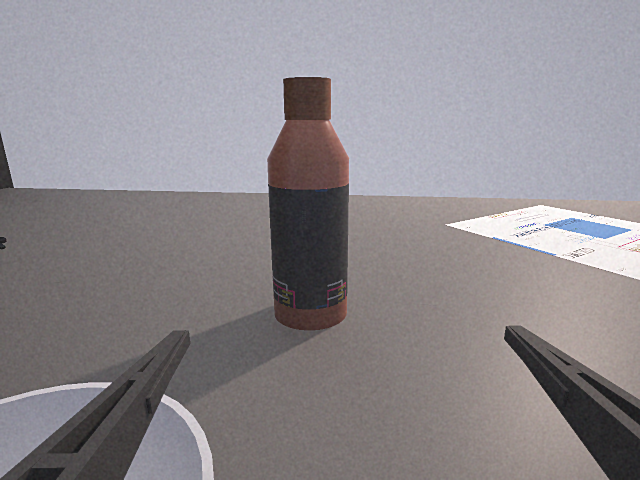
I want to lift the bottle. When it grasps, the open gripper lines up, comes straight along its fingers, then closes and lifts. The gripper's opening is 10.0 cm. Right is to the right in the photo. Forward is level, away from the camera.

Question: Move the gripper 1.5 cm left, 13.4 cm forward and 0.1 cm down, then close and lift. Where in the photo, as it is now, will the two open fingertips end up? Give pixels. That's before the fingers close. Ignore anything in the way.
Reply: [232, 227] and [386, 225]

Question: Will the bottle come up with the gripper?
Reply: Yes
